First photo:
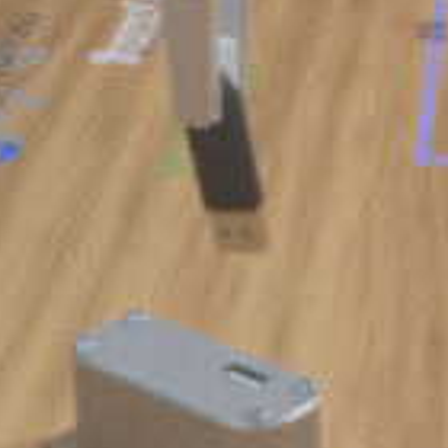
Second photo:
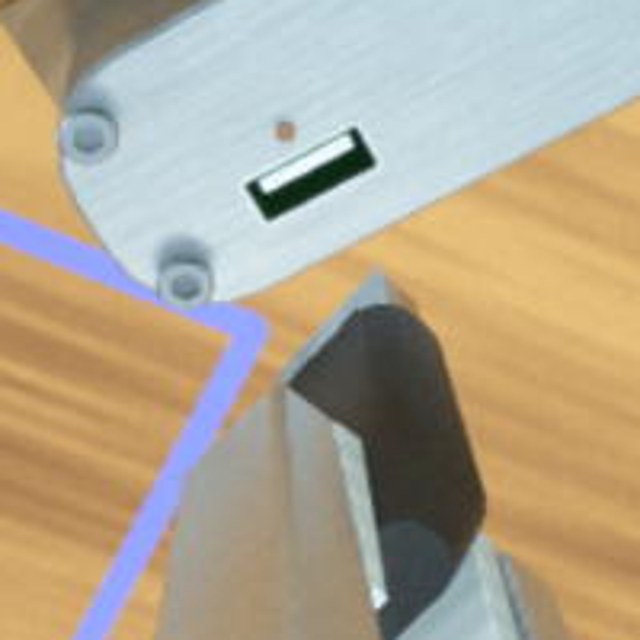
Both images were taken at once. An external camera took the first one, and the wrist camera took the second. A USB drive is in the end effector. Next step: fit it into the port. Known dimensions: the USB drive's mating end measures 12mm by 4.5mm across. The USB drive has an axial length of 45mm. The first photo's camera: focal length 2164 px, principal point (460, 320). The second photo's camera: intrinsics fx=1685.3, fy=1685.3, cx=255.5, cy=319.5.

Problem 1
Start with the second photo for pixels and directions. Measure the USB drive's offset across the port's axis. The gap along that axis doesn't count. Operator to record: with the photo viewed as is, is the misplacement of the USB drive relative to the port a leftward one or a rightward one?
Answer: Rightward
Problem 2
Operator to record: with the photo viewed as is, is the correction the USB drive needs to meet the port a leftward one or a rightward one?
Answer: Leftward
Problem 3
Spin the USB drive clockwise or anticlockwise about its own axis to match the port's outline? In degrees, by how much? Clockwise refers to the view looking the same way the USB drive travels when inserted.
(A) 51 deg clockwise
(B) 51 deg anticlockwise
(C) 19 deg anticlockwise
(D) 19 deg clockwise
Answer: D
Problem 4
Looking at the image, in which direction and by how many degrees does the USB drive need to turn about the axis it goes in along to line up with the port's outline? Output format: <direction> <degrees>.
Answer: clockwise 19
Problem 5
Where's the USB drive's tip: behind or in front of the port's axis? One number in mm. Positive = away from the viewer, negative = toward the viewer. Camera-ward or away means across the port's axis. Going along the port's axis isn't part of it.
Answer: 1
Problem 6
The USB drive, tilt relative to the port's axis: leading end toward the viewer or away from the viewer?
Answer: Away
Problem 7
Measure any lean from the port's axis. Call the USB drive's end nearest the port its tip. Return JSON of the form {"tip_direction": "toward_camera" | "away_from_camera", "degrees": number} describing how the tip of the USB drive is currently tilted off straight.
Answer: {"tip_direction": "away_from_camera", "degrees": 11}
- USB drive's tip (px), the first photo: (243, 248)
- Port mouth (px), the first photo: (246, 374)
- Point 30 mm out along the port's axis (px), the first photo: (243, 259)
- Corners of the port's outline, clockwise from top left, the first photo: (220, 370), (233, 363), (272, 378), (258, 386)
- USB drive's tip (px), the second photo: (345, 340)
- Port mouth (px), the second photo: (310, 174)
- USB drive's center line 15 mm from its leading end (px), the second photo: (353, 403)
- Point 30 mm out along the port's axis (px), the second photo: (333, 321)
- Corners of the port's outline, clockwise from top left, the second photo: (243, 184), (356, 124), (378, 164), (267, 223)
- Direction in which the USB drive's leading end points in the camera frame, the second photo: [0.01, -0.29, 0.96]
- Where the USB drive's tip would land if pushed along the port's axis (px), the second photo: (319, 178)
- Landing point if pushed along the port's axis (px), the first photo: (246, 372)
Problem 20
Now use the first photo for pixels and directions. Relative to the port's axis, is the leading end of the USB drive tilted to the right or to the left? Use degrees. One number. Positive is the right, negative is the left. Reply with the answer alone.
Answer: 10
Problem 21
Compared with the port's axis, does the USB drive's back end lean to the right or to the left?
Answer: Left
